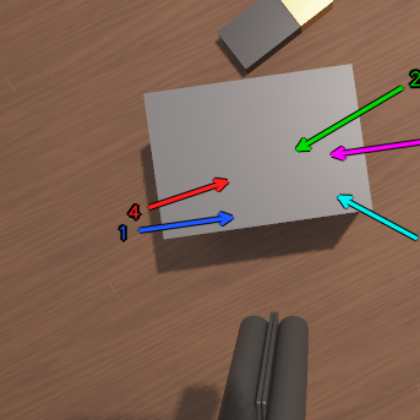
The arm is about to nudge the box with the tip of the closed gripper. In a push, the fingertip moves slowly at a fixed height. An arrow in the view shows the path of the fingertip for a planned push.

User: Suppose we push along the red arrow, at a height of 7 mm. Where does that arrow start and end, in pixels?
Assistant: From (149, 207) to (225, 181)

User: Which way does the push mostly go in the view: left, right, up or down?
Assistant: right

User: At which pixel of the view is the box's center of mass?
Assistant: (265, 159)

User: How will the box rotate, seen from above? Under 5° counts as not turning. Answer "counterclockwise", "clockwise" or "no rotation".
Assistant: no rotation
